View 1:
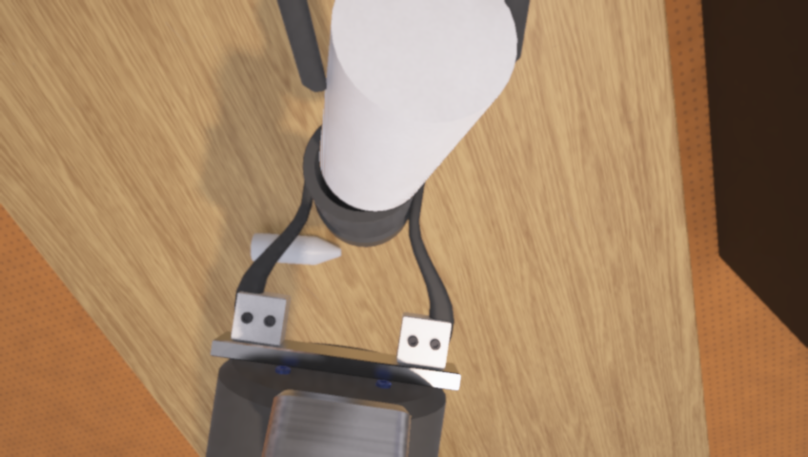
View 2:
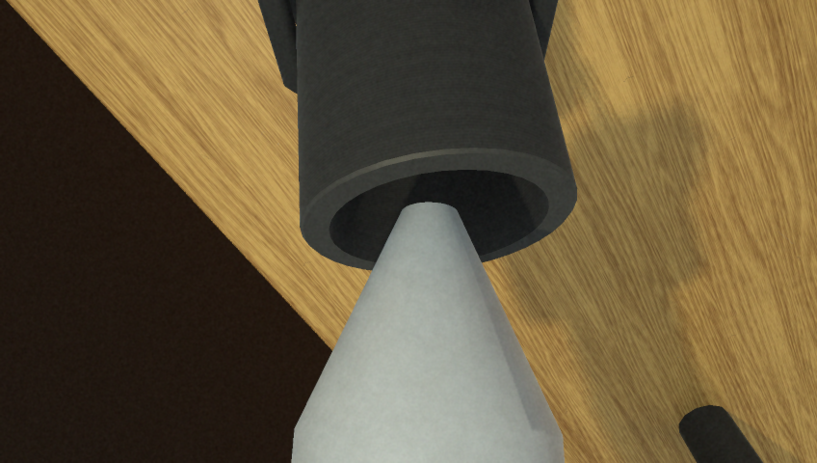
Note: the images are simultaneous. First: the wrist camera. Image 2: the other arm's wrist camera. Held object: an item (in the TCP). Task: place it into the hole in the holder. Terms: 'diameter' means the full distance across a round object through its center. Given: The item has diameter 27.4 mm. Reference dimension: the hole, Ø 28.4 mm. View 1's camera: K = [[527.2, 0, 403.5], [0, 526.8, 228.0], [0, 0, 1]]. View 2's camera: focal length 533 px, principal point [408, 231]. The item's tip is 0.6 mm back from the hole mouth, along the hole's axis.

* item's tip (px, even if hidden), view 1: [363, 182]
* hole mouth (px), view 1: [361, 165]
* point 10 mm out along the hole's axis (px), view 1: [360, 156]
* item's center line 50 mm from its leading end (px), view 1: [389, 121]
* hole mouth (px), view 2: [438, 226]
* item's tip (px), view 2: [429, 213]
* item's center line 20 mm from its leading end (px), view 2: [427, 385]
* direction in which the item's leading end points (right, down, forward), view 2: [0.02, -0.94, 0.35]
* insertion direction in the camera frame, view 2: [-0.10, -0.91, 0.40]
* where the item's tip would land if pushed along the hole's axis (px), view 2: [428, 208]
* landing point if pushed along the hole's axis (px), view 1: [363, 183]
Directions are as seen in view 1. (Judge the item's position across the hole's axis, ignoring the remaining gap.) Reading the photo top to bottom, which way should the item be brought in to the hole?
Toward the top
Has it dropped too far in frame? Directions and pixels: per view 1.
Yes
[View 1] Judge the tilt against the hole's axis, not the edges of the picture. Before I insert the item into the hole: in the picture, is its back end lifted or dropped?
Lifted
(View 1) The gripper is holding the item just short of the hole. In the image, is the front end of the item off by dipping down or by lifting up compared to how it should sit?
down
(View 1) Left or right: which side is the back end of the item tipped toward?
Right
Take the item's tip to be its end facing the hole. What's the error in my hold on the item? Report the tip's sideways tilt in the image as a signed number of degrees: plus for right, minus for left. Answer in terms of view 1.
-7°
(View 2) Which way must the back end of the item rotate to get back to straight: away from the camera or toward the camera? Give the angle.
Toward the camera, 3°
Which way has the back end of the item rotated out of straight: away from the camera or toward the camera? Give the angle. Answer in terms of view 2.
Away from the camera, 3°
